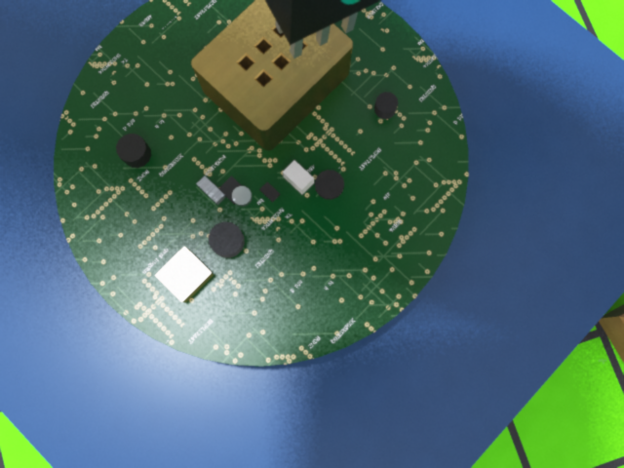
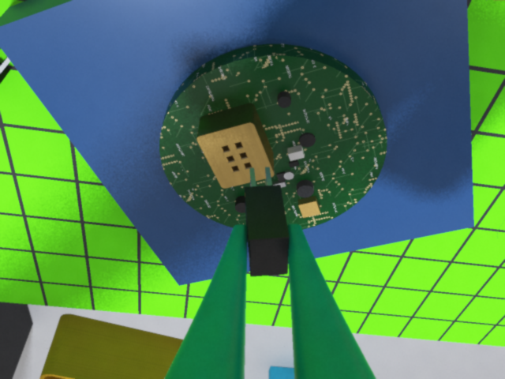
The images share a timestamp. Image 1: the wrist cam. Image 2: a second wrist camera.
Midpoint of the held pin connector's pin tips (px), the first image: (314, 28)
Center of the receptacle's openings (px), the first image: (272, 53)
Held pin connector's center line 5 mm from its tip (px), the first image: (316, 13)
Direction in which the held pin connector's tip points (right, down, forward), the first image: [-0.06, 0.13, 0.99]
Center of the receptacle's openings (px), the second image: (236, 157)
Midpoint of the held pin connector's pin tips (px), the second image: (259, 180)
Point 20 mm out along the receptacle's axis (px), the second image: (234, 194)
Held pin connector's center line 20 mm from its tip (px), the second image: (264, 223)
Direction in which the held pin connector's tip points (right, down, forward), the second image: [-0.07, -0.67, 0.74]
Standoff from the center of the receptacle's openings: 18.7 mm
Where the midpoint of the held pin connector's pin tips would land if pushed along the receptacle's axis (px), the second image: (259, 146)
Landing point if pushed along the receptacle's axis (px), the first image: (314, 76)

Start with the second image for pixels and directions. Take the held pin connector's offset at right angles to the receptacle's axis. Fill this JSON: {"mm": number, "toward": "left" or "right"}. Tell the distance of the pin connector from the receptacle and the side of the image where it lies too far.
{"mm": 8.4, "toward": "right"}

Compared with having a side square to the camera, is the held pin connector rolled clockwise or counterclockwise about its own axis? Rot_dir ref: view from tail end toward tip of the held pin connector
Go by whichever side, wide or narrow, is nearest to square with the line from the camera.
Clockwise

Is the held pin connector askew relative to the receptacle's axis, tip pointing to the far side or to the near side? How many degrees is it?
2 deg to the far side

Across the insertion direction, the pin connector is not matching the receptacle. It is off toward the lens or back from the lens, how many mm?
Toward the lens, 5.6 mm.

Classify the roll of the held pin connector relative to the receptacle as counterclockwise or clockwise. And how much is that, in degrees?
17 deg clockwise

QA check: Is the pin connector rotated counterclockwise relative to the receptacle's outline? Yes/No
No

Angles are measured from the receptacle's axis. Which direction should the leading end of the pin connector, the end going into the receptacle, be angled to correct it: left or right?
right

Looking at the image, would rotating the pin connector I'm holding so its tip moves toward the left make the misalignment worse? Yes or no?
Yes
